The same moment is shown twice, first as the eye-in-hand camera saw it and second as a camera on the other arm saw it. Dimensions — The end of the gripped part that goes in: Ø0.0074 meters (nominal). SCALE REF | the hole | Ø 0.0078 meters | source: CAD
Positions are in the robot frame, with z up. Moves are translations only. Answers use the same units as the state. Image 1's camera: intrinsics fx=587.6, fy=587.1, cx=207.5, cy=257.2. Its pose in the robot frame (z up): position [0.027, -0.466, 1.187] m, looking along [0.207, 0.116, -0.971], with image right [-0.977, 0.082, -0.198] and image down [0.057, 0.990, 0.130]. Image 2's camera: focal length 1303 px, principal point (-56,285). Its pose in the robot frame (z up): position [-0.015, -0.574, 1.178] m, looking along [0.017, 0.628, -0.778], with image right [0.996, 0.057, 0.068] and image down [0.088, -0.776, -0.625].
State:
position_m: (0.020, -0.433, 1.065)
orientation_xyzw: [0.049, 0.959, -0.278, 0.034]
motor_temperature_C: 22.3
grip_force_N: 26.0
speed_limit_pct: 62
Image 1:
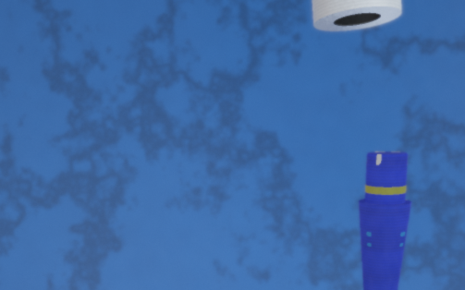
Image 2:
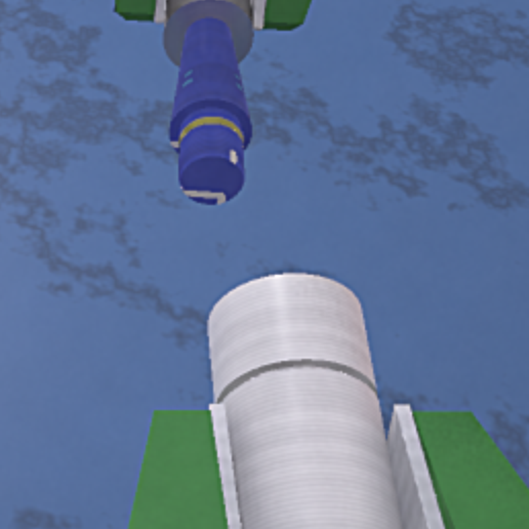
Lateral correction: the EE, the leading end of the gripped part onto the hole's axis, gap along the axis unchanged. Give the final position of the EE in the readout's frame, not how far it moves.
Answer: (0.025, -0.433, 1.070)
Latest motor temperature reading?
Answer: 22.3 C
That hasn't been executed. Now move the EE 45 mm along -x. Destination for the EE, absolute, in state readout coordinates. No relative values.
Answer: (-0.025, -0.433, 1.065)
